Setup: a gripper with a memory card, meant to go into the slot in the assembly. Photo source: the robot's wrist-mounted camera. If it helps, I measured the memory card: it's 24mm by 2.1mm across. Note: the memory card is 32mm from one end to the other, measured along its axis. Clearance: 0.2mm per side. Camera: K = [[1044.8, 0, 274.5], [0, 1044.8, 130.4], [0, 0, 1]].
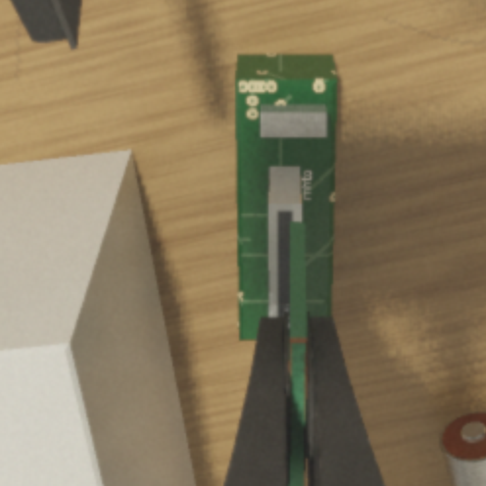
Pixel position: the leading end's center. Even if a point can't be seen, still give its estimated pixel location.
(296, 291)

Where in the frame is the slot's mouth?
(285, 280)

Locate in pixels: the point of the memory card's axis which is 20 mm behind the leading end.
(297, 367)

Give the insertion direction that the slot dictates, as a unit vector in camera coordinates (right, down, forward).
[0.00, -0.38, 0.92]

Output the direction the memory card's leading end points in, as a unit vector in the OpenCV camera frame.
[0.02, -0.38, 0.93]

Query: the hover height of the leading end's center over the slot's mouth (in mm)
4

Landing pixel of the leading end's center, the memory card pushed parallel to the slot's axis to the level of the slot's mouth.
(296, 276)

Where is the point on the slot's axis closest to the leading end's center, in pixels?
(285, 294)

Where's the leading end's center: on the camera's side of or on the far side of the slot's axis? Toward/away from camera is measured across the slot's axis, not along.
camera's side

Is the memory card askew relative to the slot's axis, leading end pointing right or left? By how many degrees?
1° right
